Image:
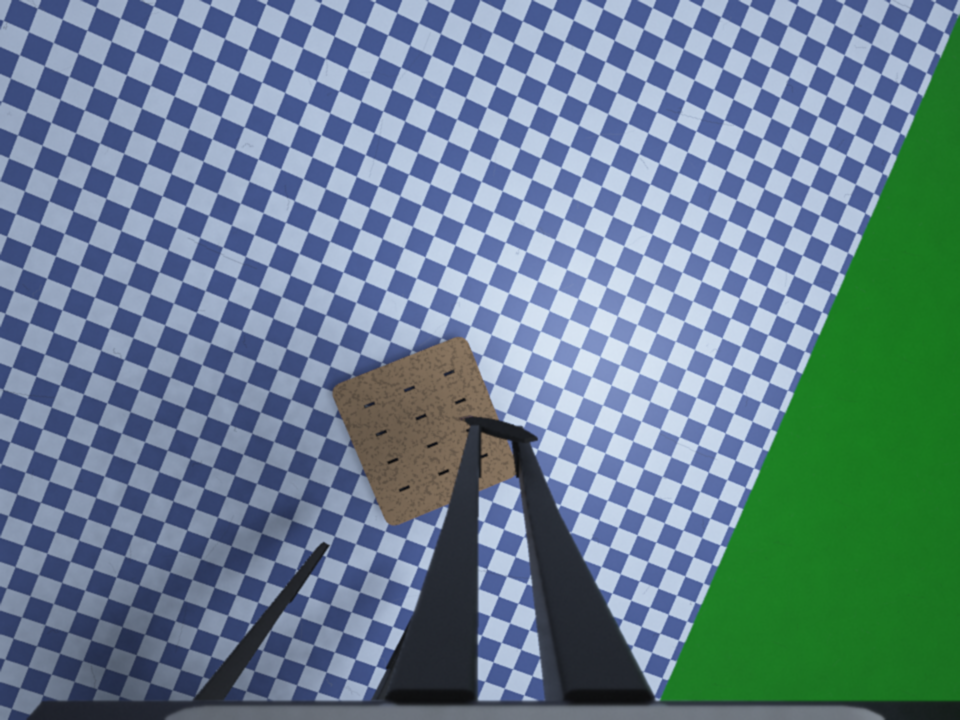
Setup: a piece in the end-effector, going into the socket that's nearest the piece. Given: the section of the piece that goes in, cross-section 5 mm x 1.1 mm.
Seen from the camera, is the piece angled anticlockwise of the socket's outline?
No
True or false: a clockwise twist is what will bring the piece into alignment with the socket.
False
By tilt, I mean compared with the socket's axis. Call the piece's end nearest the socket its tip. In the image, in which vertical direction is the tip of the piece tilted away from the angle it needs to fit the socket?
Down
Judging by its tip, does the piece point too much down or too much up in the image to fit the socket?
down
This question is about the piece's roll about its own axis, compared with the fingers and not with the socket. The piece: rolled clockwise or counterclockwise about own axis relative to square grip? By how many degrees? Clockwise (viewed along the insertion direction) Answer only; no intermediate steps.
9 degrees counterclockwise
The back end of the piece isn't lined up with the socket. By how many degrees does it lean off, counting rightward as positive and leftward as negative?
+12°
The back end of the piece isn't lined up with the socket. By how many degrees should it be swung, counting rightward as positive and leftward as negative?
-12°
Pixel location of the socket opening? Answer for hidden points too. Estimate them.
(460, 401)
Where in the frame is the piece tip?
(464, 417)
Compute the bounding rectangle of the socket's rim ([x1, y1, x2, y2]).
[454, 397, 466, 404]
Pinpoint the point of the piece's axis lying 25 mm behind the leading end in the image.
(481, 423)
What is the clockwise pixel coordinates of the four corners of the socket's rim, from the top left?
(454, 401), (465, 397), (466, 400), (455, 404)
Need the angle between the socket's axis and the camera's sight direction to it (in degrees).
9
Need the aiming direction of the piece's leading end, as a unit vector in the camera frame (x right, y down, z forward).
[-0.28, 0.01, 0.96]
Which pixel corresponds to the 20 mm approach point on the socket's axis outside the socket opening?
(462, 407)
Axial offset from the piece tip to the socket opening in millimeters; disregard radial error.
Can't tell exactly when looking along the axis: roughly 42 to 71 mm. A look from the side would help.
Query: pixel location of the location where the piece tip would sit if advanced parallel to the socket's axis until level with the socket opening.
(458, 400)
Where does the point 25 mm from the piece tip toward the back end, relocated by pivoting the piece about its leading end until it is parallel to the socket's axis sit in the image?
(468, 428)
